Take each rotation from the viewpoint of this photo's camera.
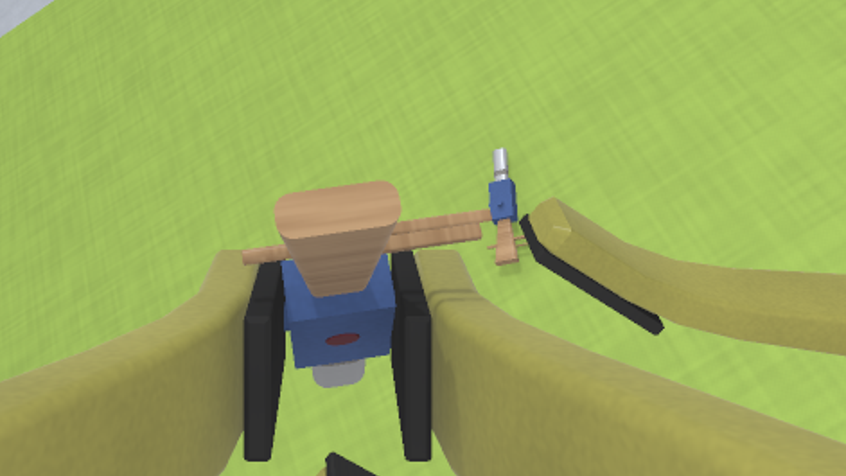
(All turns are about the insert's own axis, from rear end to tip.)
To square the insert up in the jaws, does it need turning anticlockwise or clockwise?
Clockwise
